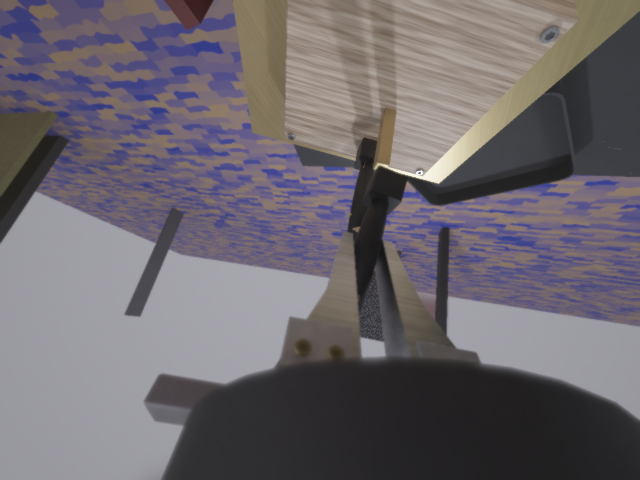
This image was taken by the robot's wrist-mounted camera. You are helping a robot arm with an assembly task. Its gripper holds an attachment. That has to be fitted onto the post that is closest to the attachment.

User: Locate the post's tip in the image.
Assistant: (381, 167)
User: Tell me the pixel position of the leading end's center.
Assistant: (387, 179)
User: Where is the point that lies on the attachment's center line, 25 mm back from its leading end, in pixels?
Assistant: (374, 222)
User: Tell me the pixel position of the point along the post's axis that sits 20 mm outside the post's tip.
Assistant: (376, 201)
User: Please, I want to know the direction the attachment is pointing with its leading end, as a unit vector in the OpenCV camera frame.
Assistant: [0.34, -0.88, 0.34]
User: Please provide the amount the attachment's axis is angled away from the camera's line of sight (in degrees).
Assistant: 52
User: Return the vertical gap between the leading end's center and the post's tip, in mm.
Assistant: 7.7
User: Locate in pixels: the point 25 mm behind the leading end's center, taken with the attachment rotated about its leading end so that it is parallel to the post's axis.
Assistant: (381, 225)
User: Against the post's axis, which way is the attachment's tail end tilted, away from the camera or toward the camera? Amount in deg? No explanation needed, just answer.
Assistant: 3° toward
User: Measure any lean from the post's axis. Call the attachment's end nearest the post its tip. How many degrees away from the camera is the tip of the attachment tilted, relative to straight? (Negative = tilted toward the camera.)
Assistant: 3°
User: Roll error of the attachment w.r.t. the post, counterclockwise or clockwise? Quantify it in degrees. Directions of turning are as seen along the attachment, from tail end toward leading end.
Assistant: 1° counterclockwise
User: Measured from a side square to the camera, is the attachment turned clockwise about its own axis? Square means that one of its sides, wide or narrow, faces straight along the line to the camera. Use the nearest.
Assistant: Yes
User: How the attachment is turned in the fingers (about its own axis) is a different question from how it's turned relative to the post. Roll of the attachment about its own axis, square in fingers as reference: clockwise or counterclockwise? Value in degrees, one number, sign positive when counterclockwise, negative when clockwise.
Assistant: 0
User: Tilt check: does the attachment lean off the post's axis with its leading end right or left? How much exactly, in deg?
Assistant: 8° right
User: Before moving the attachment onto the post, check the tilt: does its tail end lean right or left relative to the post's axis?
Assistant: Left
